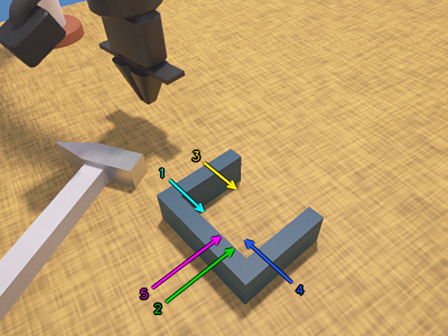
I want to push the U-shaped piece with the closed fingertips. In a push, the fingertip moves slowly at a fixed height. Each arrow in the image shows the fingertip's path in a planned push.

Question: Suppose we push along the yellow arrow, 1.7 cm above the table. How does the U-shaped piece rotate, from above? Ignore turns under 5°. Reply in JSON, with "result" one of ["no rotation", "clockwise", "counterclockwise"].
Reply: {"result": "clockwise"}

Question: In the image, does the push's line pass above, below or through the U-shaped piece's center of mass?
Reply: Above it

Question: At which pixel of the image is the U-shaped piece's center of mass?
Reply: [227, 225]

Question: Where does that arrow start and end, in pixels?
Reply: From [204, 163] to [235, 188]
